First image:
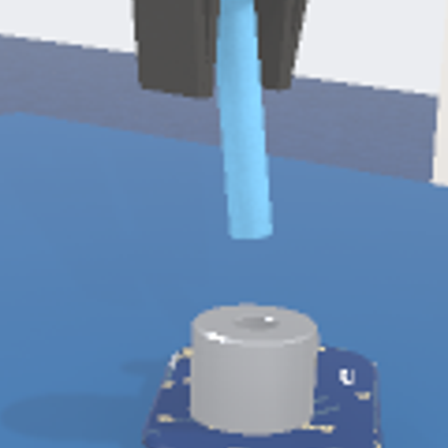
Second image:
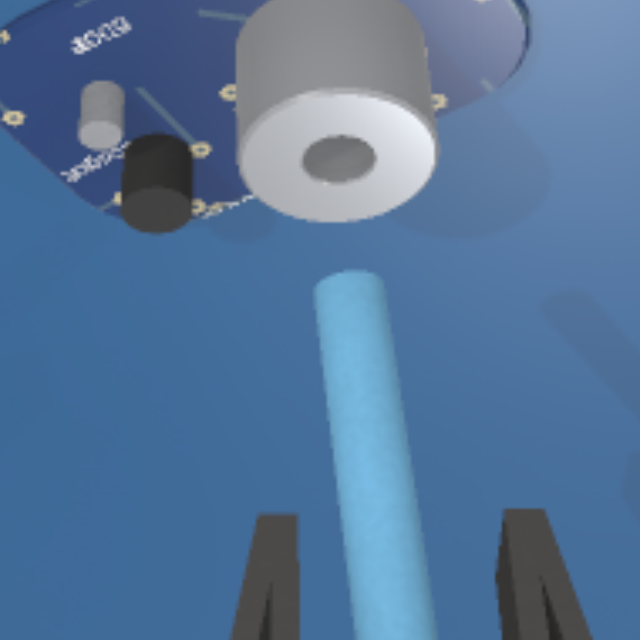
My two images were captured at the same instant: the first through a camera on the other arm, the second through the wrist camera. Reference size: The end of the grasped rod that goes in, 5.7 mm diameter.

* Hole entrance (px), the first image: (255, 322)
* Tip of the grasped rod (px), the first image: (251, 234)
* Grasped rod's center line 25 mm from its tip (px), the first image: (235, 49)
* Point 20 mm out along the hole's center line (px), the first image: (262, 180)
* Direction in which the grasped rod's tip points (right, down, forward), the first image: [0.06, 0.97, 0.25]
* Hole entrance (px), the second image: (338, 160)
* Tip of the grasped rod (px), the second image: (349, 289)
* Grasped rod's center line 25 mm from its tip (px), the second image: (392, 604)
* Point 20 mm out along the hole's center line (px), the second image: (355, 361)
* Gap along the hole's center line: 12.3 mm
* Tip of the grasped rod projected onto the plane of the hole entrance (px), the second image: (339, 171)
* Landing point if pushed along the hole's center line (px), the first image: (247, 320)

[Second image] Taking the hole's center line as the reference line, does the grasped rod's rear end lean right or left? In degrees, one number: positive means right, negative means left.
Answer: 3

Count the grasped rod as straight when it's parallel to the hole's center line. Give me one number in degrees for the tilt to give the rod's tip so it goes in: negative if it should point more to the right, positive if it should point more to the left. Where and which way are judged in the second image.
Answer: -3°

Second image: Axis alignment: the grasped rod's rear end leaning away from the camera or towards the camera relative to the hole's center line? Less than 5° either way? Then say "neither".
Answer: Away

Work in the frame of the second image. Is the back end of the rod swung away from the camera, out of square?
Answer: Yes

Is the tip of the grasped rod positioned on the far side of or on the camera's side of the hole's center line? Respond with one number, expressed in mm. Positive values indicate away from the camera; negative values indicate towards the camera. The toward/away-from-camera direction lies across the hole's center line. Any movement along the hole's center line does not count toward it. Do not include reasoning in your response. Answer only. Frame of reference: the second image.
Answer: 1.3

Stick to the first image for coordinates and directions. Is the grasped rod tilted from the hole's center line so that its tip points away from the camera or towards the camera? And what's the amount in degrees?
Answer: Towards, 1°
